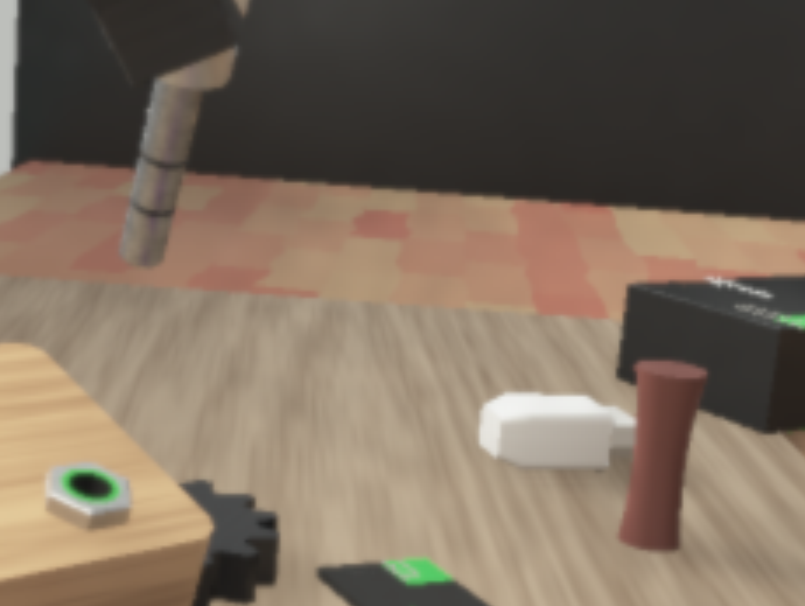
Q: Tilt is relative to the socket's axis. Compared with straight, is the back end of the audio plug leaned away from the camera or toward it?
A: Toward the camera
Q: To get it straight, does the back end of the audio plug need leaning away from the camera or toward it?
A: Away from the camera
